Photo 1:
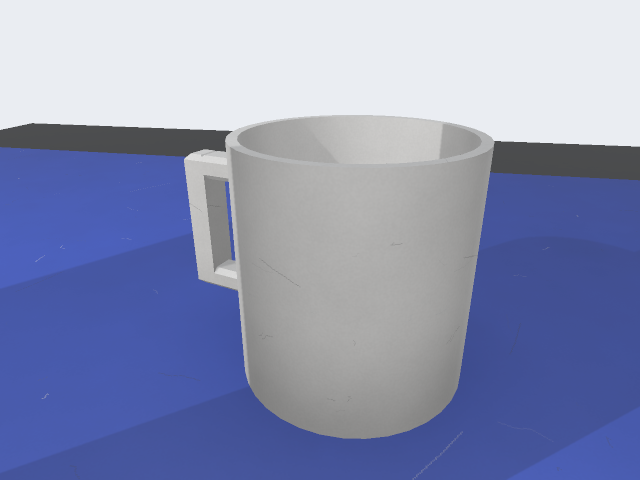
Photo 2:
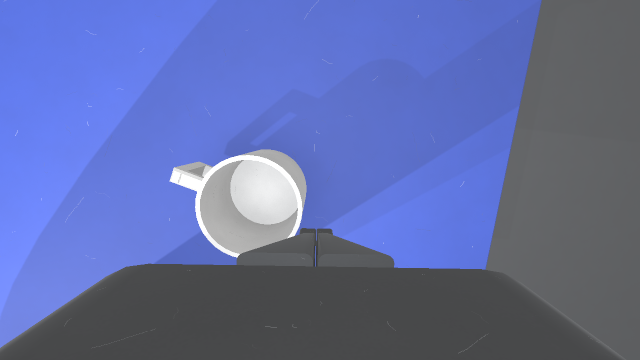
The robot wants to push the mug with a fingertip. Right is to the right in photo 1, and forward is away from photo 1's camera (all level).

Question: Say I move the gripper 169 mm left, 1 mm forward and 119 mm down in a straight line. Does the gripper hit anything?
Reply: No
